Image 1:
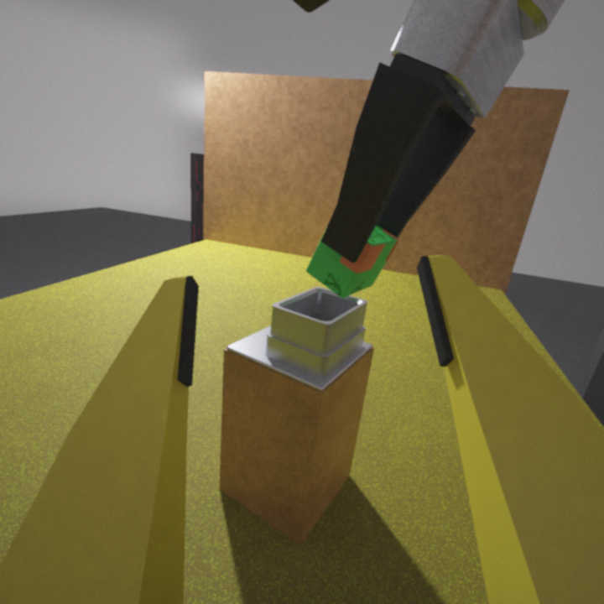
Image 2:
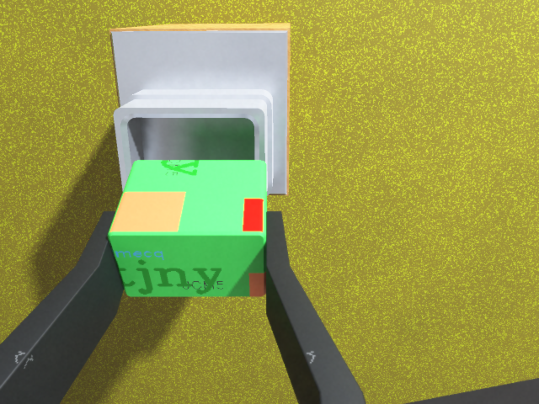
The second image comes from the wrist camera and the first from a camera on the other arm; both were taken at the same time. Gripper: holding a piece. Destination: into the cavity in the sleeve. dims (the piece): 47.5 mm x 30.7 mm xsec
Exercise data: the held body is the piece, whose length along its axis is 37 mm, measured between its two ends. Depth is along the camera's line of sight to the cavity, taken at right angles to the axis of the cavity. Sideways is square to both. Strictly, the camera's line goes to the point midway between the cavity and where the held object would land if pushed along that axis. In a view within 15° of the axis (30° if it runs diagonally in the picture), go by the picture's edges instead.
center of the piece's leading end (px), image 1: x=340, y=279
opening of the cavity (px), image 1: x=322, y=303
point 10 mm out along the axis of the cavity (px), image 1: x=324, y=288
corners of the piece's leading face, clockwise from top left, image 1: x=305, y=271, x=339, y=263, x=371, y=285, x=341, y=298
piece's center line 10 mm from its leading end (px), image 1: x=347, y=266
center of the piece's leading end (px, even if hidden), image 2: x=203, y=192
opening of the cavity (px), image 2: x=191, y=160
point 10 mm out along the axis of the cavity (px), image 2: x=186, y=168
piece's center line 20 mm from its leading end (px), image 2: x=197, y=229
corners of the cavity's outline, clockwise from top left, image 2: x=124, y=118, x=253, y=118, x=255, y=200, x=133, y=199
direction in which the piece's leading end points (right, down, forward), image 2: [0.00, -0.66, 0.75]
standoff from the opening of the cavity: 17.1 mm
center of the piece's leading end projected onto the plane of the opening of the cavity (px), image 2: x=210, y=178
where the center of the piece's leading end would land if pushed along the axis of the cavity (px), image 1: x=336, y=303

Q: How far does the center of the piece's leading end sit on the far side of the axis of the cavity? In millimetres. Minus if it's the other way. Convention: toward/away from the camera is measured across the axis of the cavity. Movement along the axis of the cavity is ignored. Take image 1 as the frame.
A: 3.4

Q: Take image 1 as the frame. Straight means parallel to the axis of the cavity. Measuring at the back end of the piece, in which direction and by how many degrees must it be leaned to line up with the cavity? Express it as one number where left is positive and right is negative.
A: +19°

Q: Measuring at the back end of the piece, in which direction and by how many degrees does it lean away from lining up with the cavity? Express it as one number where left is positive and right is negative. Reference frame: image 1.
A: -19°

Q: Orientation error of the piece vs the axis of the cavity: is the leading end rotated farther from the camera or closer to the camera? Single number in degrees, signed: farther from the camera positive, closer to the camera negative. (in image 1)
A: 7

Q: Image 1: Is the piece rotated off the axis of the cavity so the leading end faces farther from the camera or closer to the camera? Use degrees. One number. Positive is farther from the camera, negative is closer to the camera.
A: 7

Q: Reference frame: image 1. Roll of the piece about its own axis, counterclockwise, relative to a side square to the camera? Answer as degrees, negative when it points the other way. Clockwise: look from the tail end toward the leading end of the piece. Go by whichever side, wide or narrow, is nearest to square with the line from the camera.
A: -19

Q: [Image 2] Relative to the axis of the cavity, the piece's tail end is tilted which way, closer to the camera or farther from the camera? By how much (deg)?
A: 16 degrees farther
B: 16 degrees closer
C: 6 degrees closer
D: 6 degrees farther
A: A

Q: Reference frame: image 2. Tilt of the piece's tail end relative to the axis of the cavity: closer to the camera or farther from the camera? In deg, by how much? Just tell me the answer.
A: 16 degrees farther
